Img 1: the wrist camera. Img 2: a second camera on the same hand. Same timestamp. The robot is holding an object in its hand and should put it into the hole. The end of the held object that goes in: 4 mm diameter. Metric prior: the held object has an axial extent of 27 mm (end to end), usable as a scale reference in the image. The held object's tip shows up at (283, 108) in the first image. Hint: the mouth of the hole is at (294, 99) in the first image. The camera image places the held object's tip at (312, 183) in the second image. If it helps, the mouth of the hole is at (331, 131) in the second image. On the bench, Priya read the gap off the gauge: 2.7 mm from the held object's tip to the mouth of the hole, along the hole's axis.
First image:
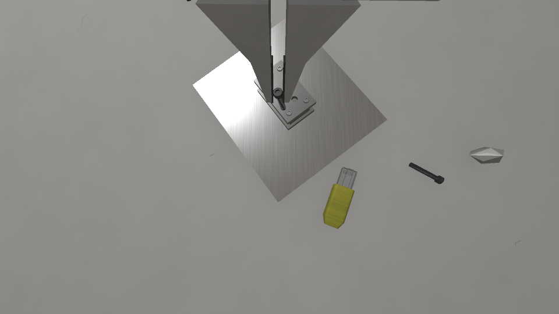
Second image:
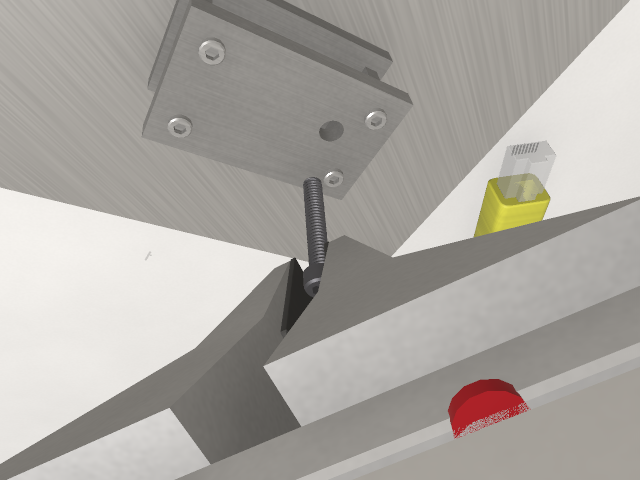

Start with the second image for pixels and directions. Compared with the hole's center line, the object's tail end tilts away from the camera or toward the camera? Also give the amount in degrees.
Away, 1°
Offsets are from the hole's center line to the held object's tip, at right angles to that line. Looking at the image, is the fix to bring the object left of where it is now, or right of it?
The fix is to bring it right.
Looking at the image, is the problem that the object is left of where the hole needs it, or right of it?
It's left of it.
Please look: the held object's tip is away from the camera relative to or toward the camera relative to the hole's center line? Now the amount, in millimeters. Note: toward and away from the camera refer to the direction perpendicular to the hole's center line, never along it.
Away, 9.8 mm
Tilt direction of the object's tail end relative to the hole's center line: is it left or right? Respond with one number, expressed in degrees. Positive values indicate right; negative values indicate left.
-5
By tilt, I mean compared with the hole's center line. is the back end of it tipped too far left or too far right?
left
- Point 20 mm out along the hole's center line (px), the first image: (294, 86)
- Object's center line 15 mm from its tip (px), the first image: (280, 99)
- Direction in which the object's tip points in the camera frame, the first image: [0.16, 0.16, 0.97]
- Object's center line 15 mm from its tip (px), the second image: (317, 238)
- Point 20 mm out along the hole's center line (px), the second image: (350, 201)
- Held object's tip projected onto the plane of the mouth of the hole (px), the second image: (310, 174)
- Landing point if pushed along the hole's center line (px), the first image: (283, 109)
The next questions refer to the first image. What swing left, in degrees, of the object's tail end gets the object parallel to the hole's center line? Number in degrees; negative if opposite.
-5
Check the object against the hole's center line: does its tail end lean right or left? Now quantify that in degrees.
Left, 5°
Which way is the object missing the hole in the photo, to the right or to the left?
It's missing it to the left.
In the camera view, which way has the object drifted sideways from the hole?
To the left
